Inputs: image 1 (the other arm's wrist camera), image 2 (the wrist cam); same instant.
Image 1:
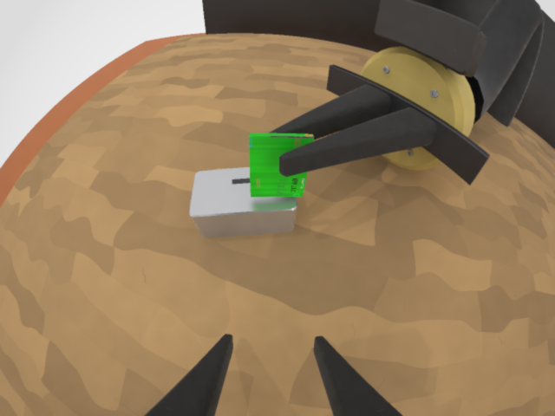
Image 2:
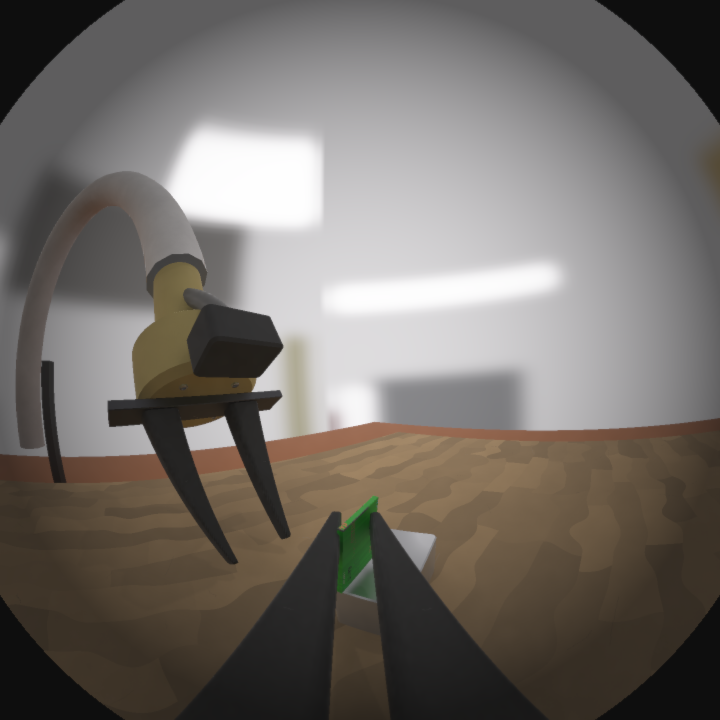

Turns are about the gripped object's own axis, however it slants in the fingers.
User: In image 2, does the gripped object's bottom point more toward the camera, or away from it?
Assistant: away
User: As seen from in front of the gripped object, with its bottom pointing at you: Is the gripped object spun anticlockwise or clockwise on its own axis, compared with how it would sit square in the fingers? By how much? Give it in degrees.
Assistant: anticlockwise, 30.0°
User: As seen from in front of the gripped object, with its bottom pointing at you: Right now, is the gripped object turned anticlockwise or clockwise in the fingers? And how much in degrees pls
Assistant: anticlockwise, 30.0°
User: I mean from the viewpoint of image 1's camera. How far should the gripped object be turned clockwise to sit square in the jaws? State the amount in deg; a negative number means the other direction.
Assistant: -30.0
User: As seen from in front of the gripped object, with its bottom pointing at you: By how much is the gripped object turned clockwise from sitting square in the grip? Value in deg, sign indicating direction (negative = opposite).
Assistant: -30.0
